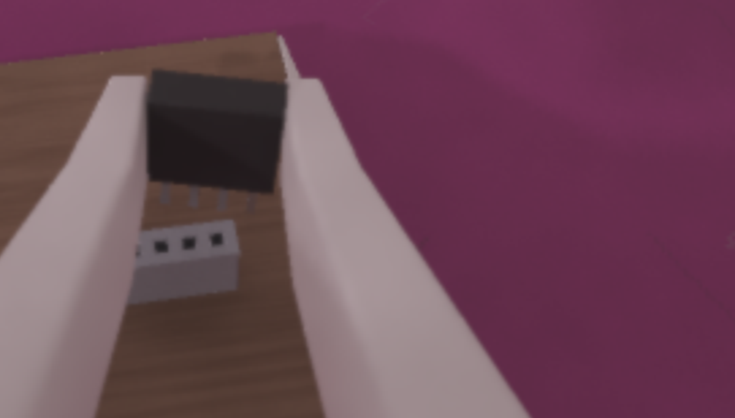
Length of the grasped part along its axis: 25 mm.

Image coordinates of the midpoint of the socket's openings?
(175, 244)

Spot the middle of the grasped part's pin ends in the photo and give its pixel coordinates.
(207, 204)

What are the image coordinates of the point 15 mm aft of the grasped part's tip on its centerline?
(213, 139)

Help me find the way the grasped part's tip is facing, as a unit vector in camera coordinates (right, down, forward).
[-0.05, 0.64, 0.77]

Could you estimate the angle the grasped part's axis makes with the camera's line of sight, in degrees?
29

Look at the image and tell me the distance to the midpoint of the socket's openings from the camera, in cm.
16.9 cm

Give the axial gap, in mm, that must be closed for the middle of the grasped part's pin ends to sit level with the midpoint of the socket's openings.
4.9 mm

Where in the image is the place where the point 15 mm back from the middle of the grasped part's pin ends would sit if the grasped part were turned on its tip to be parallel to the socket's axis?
(208, 131)

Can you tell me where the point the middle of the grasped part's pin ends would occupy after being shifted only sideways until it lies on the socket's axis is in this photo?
(174, 222)

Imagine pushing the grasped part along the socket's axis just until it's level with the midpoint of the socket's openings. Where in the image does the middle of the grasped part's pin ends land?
(207, 226)

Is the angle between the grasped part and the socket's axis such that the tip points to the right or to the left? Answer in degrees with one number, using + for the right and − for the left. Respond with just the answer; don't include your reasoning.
-2

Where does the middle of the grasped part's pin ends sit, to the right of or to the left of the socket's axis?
Right

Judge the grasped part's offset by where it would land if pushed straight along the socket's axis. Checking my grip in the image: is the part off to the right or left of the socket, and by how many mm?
Right, 4.0 mm

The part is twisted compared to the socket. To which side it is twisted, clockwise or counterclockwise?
Clockwise

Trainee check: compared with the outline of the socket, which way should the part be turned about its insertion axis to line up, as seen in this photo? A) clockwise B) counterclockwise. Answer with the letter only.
B

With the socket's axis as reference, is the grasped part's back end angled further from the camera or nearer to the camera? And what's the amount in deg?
4 degrees nearer

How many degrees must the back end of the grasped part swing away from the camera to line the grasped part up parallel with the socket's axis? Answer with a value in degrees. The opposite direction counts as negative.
4

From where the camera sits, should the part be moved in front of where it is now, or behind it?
in front

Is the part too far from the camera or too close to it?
Too far from the camera, by 2.5 mm.

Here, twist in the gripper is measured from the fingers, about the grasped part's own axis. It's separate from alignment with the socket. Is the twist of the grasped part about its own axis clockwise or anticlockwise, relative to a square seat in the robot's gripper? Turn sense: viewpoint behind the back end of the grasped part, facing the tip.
Clockwise
